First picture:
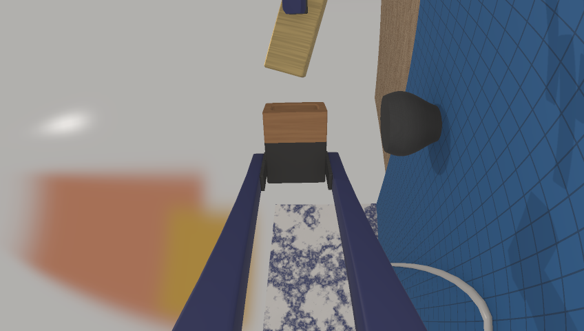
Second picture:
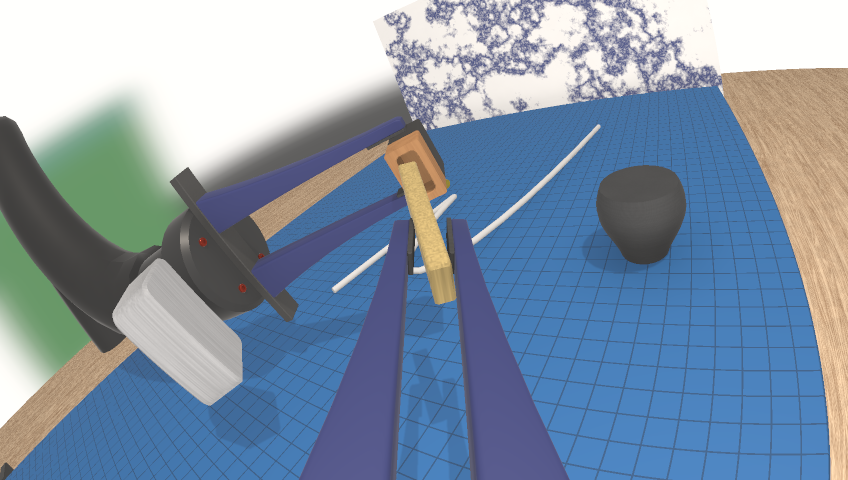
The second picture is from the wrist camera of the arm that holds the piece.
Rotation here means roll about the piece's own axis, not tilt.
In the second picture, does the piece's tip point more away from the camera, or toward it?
away
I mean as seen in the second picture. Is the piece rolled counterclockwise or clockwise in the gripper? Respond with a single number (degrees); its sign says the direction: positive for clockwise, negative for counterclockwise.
-7
